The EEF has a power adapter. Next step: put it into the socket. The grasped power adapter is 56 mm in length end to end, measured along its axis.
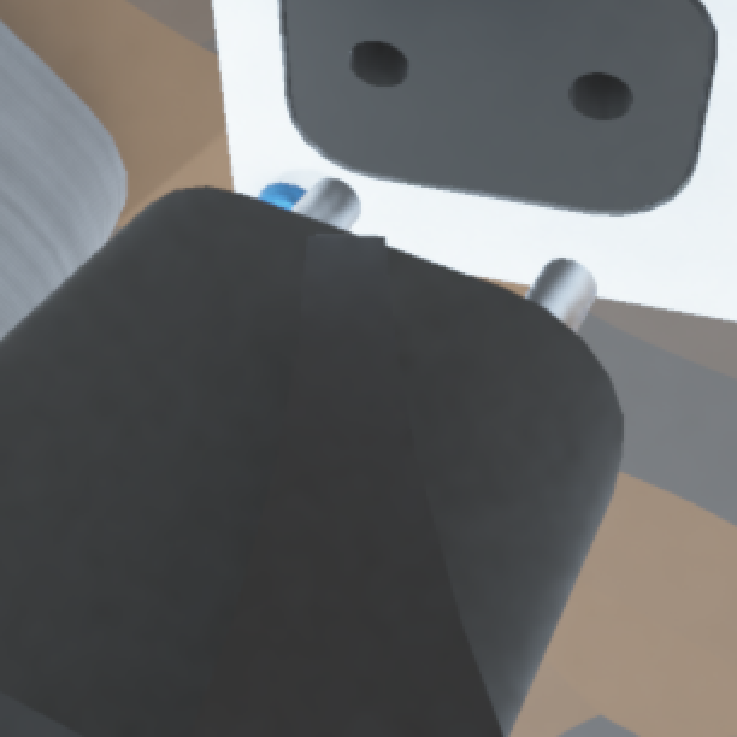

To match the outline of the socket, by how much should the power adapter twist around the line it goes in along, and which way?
Anticlockwise, 2°.

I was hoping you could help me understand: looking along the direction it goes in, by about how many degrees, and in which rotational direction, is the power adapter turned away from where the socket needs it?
2° clockwise

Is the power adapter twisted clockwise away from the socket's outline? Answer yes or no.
Yes

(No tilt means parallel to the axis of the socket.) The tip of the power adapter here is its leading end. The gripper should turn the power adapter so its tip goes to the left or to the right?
So the tip goes to the left.

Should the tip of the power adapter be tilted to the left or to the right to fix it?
The tip should be tilted to the left.

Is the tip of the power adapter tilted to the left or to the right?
The tip is tilted to the right.

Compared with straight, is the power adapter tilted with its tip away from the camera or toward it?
It's tilted with its tip away from the camera.
